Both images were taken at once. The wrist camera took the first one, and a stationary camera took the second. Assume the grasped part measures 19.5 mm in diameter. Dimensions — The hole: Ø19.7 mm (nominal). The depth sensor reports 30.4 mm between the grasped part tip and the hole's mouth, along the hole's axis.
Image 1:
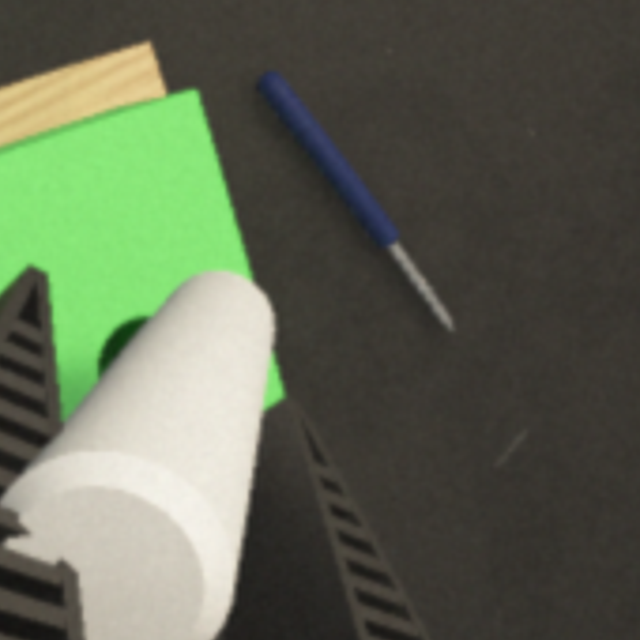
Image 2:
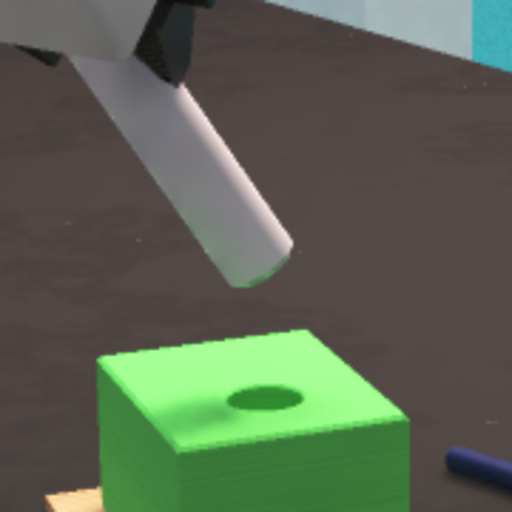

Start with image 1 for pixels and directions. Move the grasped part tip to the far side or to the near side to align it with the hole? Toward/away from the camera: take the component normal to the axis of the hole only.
far side
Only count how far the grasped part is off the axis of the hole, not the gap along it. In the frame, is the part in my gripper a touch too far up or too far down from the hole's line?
up
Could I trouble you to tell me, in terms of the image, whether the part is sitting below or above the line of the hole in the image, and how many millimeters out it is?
Above, 11.5 mm
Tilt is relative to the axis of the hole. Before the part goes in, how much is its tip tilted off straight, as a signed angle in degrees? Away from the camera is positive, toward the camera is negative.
+29.5°
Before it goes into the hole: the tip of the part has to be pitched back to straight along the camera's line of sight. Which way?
Toward the lens
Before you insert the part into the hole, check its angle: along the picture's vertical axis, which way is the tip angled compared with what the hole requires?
Up
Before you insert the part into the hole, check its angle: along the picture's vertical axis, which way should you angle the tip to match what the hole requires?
Down
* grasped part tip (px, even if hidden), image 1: (217, 324)
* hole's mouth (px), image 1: (144, 365)
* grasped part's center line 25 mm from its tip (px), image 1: (203, 355)
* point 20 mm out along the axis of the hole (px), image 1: (187, 383)
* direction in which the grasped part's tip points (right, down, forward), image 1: [0.15, -0.27, 0.95]
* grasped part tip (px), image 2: (265, 269)
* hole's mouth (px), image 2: (264, 397)
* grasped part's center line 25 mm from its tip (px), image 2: (210, 191)
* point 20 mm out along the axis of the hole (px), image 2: (263, 322)
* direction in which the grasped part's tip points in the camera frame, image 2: [0.52, 0.80, 0.29]
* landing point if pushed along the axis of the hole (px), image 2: (267, 381)
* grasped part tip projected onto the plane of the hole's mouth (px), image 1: (147, 306)
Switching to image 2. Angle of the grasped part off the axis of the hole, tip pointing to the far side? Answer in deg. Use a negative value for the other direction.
+3.3
